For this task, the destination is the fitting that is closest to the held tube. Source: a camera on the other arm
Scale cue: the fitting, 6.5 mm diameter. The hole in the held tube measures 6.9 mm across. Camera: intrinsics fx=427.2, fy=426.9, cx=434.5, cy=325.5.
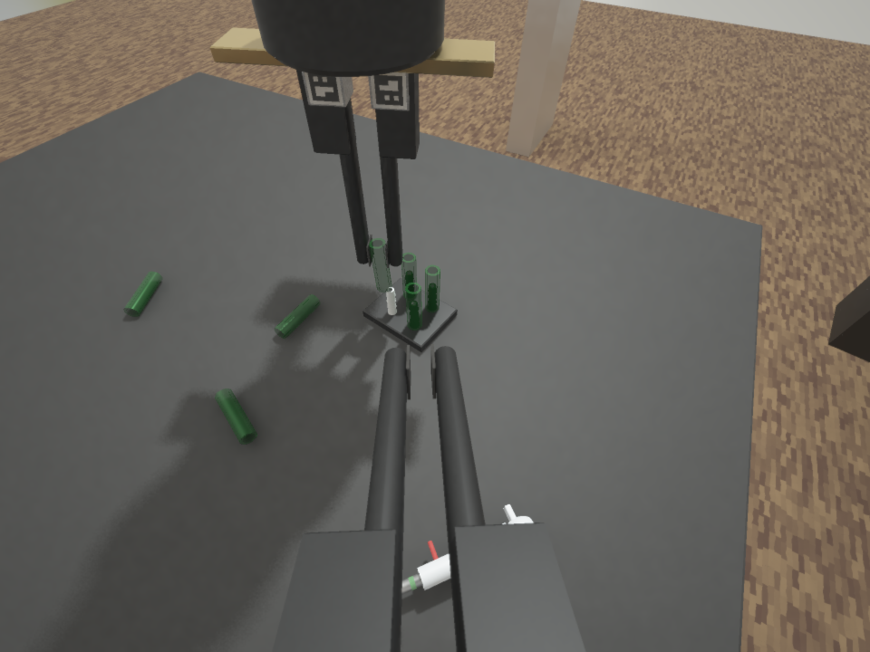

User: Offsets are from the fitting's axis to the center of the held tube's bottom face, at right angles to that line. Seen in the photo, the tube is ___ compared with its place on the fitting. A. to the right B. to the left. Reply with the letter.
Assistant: B

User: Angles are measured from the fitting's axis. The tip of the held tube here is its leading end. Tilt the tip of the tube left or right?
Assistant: Left

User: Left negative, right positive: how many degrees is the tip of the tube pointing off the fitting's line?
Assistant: 2.2°

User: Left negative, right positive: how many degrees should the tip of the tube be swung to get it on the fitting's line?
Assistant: -2.2°

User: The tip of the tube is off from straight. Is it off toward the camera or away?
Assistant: toward

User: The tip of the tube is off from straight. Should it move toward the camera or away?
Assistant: away

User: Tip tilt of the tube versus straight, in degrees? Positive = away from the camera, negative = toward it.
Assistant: -2.5°
